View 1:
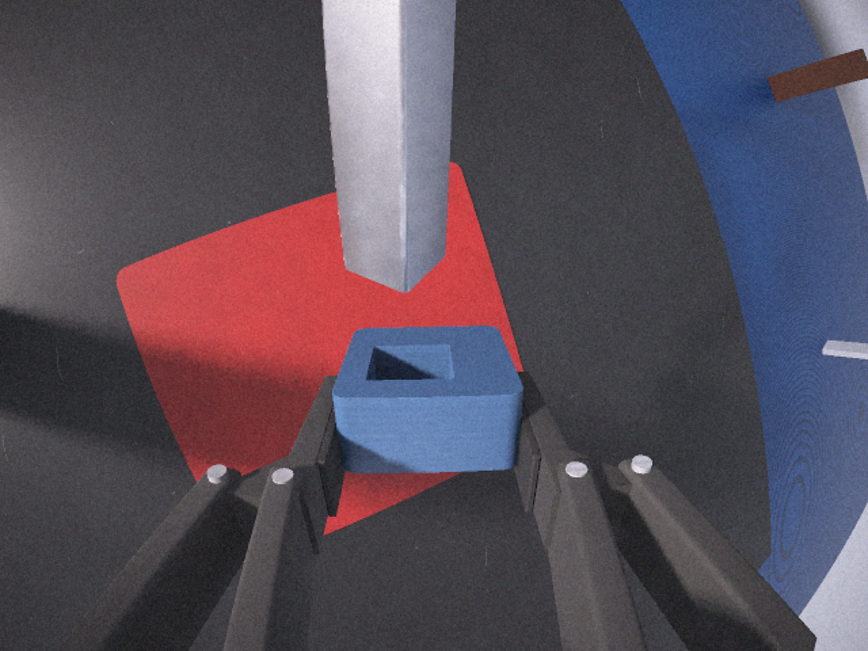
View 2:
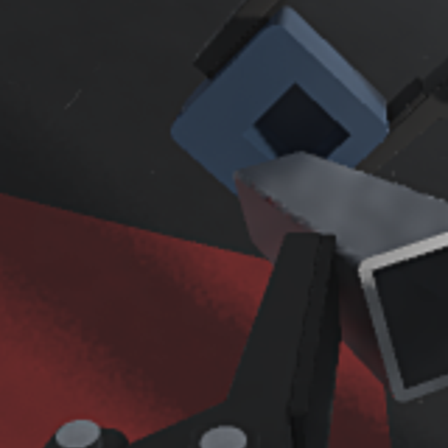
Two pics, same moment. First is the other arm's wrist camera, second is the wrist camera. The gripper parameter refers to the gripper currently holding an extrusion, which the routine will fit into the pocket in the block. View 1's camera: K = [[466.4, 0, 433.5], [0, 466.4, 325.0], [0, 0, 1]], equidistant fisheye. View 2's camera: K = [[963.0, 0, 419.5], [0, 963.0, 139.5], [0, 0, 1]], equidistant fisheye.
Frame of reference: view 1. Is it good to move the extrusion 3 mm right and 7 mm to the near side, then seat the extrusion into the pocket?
Not yet. Tilt the extrusion's back end 24° to the far side, pivoting on its tip. Turn it 32° counterclockwise, as seen from its back end. Then make that move, and slide it straight in.
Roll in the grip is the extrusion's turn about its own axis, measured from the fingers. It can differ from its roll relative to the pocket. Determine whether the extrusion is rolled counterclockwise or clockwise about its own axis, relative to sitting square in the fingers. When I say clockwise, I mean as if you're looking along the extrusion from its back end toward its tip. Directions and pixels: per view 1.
counterclockwise
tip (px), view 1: [395, 260]
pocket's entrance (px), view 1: [410, 361]
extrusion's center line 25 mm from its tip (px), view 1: [393, 174]
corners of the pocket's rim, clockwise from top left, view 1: [373, 346], [449, 344], [454, 378], [365, 380]
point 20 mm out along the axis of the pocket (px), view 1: [408, 288]
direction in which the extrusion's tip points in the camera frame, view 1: [-0.02, 0.72, 0.69]
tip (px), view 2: [279, 197]
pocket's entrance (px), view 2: [296, 134]
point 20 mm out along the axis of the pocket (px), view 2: [290, 162]
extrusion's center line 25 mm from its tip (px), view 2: [296, 209]
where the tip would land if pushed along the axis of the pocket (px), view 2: [287, 159]
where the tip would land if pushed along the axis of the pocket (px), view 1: [399, 350]
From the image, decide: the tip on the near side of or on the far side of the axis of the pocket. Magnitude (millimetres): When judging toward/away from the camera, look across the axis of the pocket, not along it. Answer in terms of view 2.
8 mm to the far side
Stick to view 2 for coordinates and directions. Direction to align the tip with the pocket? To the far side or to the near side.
near side
